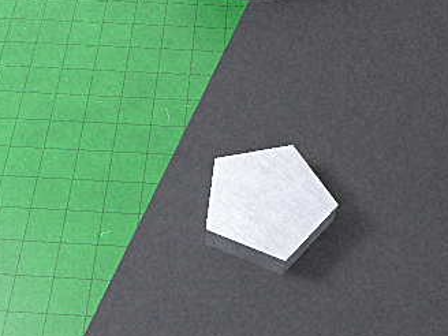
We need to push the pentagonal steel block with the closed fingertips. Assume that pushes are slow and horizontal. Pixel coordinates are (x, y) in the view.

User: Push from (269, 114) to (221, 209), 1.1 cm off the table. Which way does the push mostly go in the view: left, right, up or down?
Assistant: down

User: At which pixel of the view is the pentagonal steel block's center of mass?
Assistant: (266, 206)

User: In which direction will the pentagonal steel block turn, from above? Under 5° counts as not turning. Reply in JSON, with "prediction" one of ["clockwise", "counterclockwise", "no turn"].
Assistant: {"prediction": "counterclockwise"}
